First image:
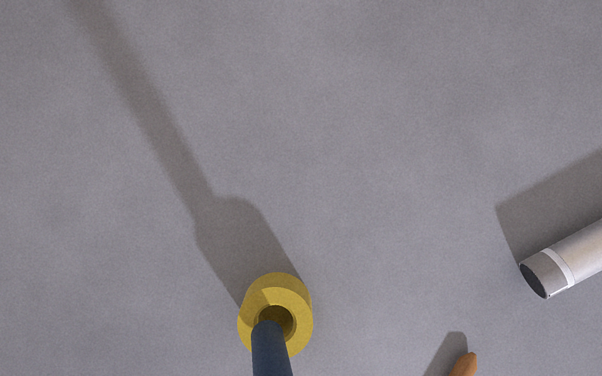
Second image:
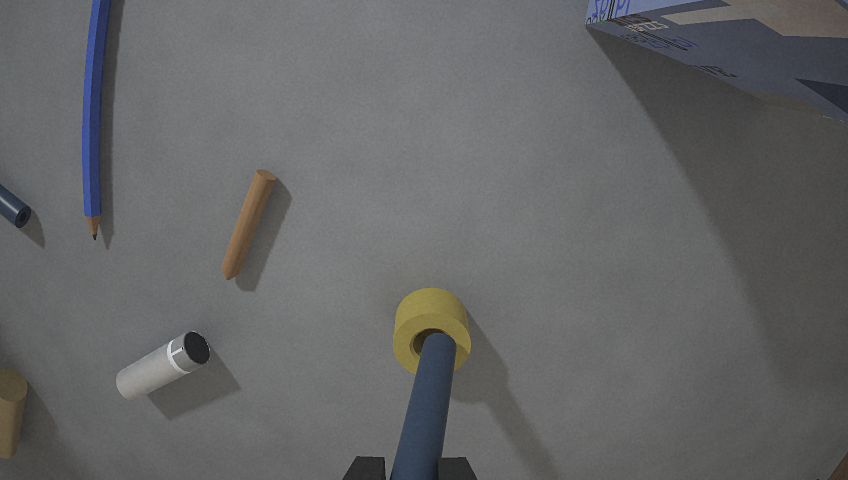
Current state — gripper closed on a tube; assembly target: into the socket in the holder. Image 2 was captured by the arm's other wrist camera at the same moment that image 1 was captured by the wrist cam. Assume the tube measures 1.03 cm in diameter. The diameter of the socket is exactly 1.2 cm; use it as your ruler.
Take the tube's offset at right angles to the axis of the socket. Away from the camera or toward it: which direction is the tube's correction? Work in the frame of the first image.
Toward the camera.
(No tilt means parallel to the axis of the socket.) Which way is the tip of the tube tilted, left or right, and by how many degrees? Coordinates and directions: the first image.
Left, 8 degrees
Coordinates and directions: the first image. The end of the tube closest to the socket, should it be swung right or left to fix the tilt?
It should be swung right.
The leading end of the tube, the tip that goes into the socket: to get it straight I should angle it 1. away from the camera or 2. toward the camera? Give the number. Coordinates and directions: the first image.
2
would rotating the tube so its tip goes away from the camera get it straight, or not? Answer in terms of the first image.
no
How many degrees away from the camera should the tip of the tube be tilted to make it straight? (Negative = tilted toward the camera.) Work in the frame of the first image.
-2°
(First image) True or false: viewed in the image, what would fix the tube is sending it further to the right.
True
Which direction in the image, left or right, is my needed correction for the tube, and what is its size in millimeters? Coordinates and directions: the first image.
Right, 2.0 mm
